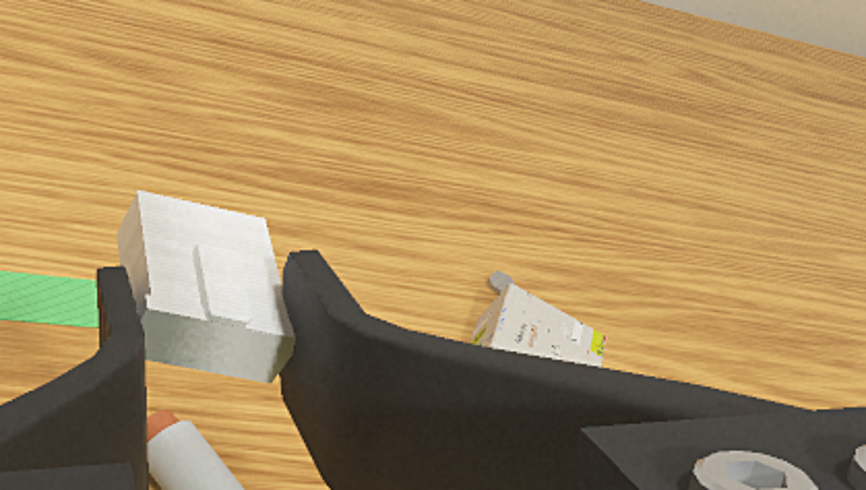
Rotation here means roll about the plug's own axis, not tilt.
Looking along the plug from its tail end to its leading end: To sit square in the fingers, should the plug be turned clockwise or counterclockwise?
counterclockwise
